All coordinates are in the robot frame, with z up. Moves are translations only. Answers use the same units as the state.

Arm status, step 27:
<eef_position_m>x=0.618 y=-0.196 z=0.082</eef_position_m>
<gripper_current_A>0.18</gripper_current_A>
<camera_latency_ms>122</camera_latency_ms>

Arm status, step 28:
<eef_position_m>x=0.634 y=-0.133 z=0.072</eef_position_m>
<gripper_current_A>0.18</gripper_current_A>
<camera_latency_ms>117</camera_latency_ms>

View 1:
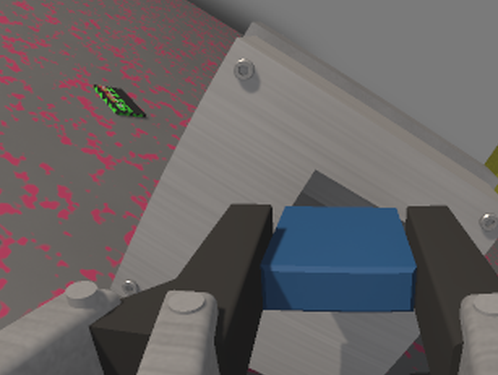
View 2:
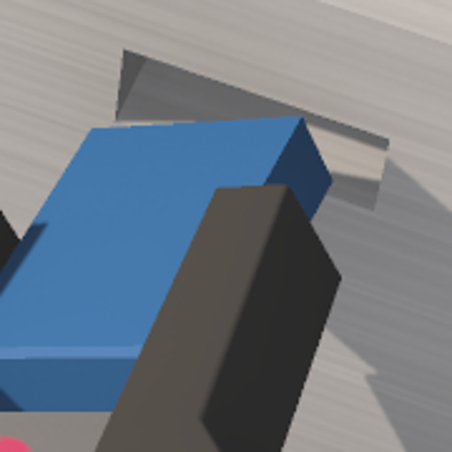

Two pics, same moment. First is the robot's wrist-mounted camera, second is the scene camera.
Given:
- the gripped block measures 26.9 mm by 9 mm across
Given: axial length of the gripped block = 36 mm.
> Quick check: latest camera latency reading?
117 ms
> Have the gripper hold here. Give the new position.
x=0.634 y=-0.133 z=0.072
